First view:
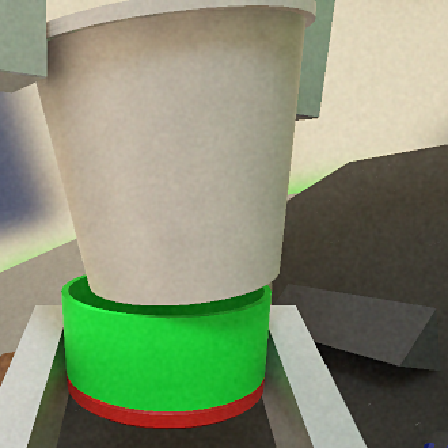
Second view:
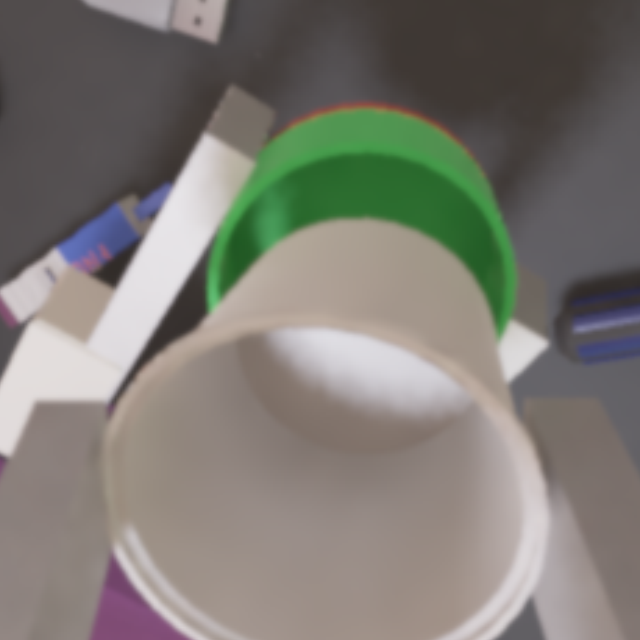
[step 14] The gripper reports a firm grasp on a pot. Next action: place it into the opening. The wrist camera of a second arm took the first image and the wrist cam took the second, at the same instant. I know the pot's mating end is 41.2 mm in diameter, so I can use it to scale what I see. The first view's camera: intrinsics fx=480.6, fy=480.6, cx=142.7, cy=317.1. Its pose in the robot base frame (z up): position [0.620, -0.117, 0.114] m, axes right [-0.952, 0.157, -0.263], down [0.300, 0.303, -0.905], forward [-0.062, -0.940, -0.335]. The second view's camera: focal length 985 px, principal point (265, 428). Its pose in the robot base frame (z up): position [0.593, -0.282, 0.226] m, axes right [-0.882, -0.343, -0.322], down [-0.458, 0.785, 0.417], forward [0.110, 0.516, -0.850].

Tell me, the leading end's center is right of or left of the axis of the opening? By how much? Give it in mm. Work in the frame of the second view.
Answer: 0.0 mm
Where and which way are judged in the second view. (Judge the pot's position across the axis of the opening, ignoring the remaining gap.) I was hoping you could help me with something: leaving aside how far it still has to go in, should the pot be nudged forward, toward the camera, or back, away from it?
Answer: forward
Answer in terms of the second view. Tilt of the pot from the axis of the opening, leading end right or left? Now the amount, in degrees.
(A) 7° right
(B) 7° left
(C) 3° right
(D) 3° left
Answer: A
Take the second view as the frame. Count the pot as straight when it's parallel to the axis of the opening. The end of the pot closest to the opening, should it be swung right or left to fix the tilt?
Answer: It should be swung left.
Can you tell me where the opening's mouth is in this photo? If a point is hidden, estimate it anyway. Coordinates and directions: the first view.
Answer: (165, 286)
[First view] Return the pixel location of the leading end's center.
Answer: (182, 272)
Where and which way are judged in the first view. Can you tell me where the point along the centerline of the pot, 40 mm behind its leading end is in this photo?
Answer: (166, 69)
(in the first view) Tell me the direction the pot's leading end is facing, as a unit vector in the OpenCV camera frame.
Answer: [0.10, 0.93, 0.36]
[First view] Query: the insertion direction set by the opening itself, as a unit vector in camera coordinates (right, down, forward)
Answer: [0.01, 0.95, 0.31]
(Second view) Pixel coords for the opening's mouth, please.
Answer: (359, 295)
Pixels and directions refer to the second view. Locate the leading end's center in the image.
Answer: (359, 345)
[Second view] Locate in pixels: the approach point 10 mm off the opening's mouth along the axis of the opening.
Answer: (359, 322)
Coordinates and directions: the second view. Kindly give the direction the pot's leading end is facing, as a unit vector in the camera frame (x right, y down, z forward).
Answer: [0.20, -0.52, 0.83]
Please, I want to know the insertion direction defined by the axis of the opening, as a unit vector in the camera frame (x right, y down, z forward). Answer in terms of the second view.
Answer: [0.08, -0.52, 0.85]
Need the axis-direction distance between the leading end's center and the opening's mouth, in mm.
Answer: 4.5 mm
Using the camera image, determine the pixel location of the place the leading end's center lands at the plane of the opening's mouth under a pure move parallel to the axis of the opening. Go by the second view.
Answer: (359, 332)
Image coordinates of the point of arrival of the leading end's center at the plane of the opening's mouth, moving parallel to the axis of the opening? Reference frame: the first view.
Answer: (182, 292)
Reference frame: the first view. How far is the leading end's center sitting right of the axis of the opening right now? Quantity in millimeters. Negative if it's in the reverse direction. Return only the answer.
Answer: 3.8
